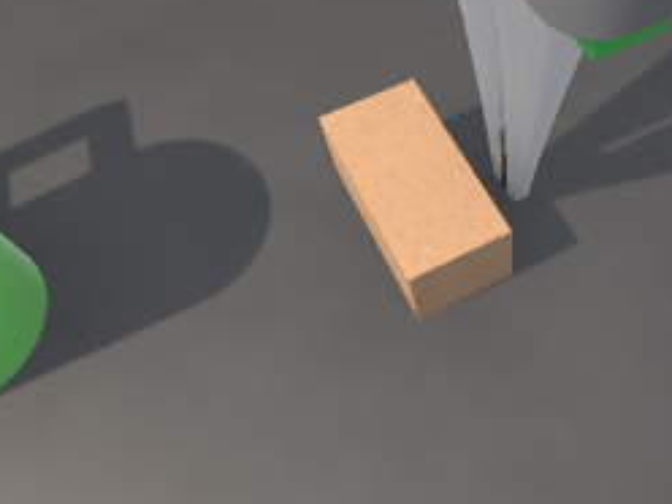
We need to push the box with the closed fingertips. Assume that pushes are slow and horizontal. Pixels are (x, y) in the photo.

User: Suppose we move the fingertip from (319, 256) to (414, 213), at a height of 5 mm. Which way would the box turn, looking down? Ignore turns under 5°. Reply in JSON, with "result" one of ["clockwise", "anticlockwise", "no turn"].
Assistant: {"result": "no turn"}
